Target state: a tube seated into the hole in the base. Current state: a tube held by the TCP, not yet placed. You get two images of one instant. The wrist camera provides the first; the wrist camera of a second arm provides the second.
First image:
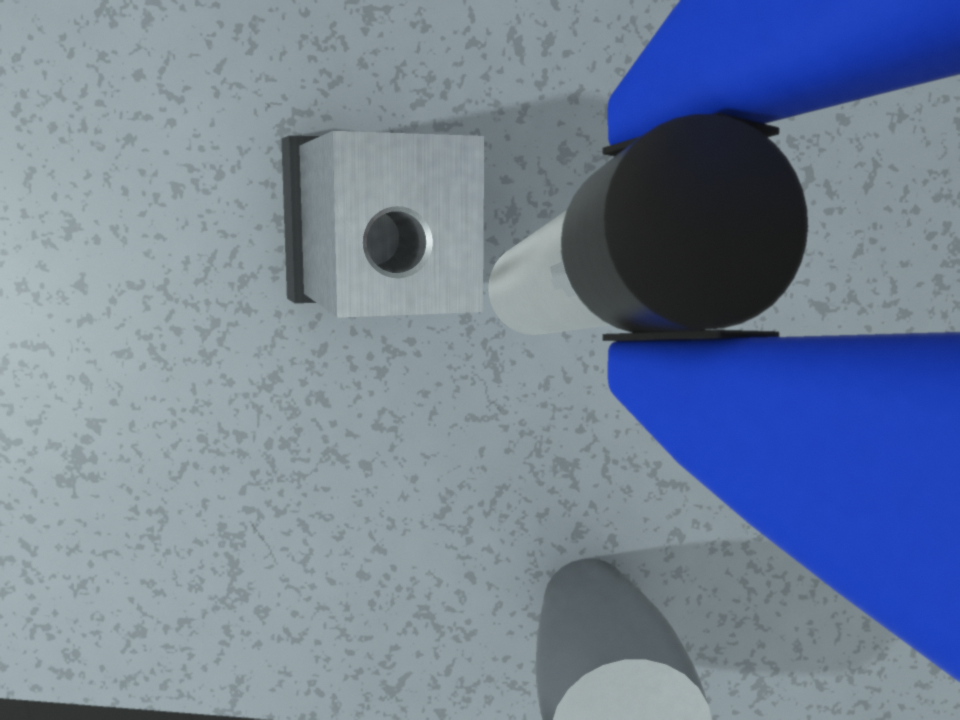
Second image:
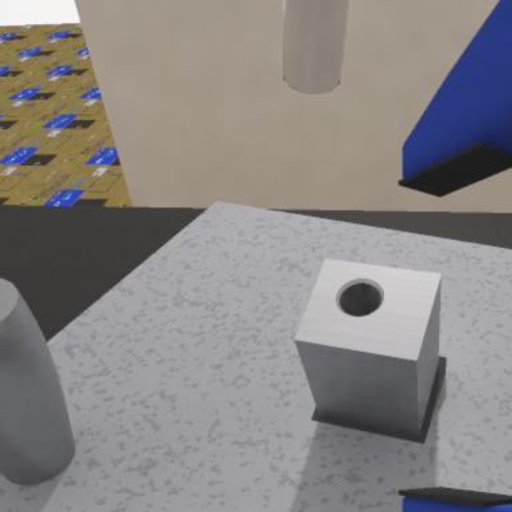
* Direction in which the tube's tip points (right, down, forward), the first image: [-0.15, 0.00, 0.99]
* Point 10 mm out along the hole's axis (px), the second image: [357, 278]
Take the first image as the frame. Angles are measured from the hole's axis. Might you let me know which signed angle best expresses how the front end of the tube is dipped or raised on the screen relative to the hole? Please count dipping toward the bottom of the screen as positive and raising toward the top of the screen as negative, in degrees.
+10°
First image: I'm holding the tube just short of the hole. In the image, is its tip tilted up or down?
Down
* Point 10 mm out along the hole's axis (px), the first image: [408, 244]
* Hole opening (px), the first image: [398, 242]
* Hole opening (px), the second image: [359, 297]
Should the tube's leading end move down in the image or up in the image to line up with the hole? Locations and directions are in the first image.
Up
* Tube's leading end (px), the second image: [311, 80]
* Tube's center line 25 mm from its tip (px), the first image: [574, 273]
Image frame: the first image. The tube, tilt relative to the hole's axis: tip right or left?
Right
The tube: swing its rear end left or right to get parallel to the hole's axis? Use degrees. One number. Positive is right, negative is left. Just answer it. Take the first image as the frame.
+10
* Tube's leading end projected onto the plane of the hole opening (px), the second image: [349, 297]
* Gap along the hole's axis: 83 mm
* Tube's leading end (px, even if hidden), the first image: [532, 289]
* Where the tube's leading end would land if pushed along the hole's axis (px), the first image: [401, 257]
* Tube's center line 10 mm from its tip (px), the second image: [314, 35]
